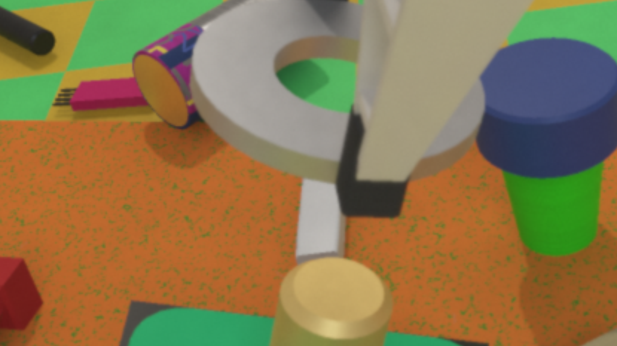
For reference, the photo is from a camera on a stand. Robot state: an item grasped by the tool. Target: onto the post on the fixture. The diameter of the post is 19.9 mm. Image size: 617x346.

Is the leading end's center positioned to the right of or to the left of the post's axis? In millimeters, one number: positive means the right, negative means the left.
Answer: -6.6

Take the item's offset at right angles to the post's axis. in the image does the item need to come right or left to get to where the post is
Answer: right

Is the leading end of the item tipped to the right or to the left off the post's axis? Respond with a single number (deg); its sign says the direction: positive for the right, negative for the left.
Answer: 0.0
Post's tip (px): (339, 288)
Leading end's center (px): (338, 95)
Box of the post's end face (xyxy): [293, 257, 383, 321]
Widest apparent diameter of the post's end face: 91 px
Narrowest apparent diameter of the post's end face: 63 px
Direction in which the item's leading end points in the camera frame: [-0.23, 0.81, 0.54]
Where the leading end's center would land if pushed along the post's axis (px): (301, 281)
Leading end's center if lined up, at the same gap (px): (380, 104)
